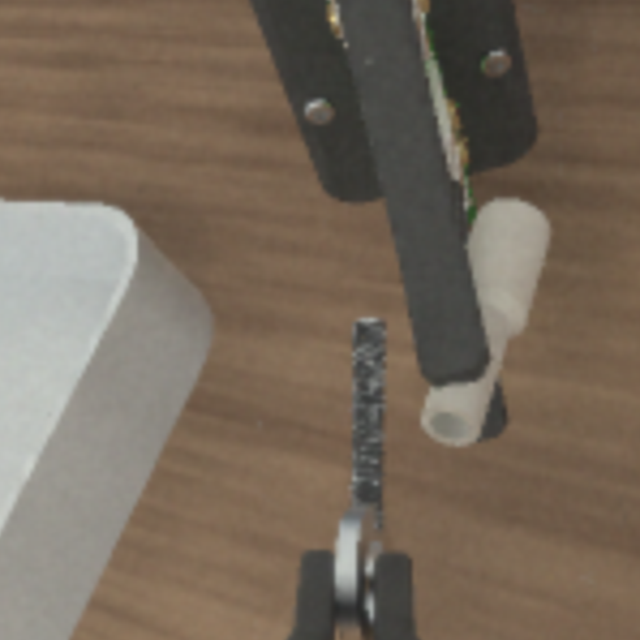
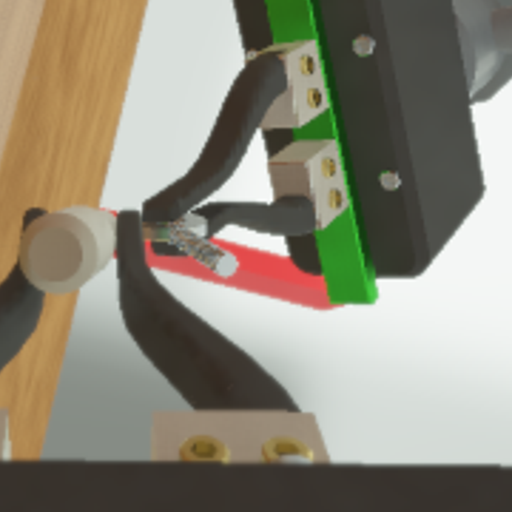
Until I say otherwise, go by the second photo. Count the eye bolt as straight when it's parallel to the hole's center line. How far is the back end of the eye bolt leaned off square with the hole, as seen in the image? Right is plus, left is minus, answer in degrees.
-26°
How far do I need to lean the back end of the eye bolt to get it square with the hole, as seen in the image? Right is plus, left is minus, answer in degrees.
26°
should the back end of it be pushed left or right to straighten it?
right
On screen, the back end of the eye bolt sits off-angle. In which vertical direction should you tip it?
Down
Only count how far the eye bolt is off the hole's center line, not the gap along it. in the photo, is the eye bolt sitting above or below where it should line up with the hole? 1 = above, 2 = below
2
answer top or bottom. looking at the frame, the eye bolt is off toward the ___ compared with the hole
bottom
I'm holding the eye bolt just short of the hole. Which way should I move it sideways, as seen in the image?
Left.
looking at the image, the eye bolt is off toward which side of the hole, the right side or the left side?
the right side
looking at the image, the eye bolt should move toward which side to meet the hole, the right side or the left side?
the left side
